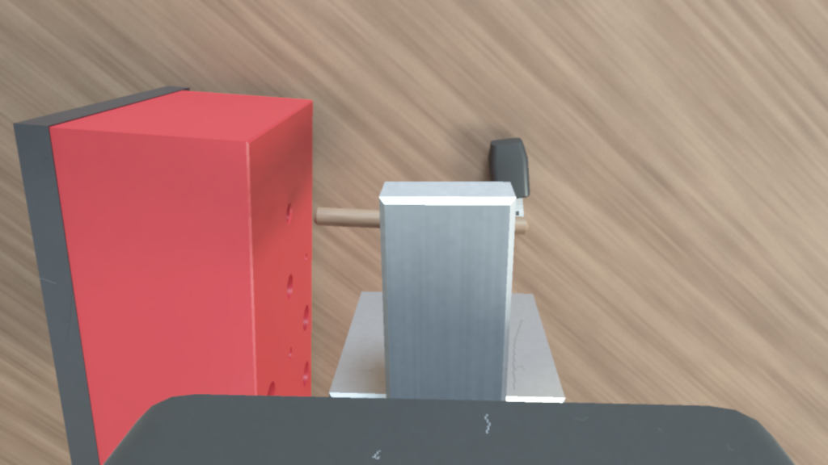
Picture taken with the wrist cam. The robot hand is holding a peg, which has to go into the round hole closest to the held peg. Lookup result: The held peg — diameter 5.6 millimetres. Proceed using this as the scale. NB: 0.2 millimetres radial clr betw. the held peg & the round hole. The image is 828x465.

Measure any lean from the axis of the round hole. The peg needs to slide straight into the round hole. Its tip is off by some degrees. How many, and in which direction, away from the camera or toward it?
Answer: 2.2 degrees, toward the camera.
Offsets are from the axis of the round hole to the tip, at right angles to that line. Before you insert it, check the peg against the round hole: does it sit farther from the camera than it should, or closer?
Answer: Closer
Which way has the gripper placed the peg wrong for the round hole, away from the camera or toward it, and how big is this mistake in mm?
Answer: Toward the camera, 3.3 mm.
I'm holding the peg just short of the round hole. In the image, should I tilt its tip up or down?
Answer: Up
